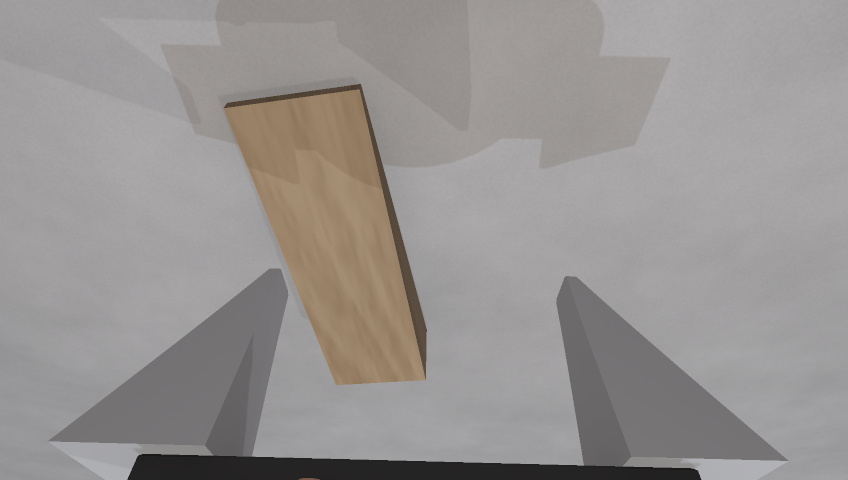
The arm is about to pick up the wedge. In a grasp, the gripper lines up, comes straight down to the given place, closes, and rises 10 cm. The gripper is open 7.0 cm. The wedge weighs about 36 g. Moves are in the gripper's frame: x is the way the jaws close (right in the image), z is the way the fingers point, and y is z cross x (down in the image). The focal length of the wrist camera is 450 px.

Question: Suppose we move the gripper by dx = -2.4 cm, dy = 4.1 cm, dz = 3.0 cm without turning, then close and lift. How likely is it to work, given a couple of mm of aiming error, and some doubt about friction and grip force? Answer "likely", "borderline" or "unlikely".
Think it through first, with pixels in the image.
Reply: Open fingertips: (261, 285) and (452, 291)
Their height above the table: 0.9 cm
Way in: clear.
The fingers overlap it by 0.9 cm from their tips.
Width at the pads: 3.9 cm
Once gripped, the pads press on it about 10° from head-on.
Weight: about 36 g
Center of mass: (358, 287), 0.1 cm horizontally from the middle of where it's gripped
The pads can hold that.
Answer: likely

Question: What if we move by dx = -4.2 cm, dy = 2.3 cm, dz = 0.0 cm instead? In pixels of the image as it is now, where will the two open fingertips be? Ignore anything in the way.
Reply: (157, 327) and (398, 334)

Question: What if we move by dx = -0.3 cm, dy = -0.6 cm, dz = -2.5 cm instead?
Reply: (238, 355) and (577, 364)
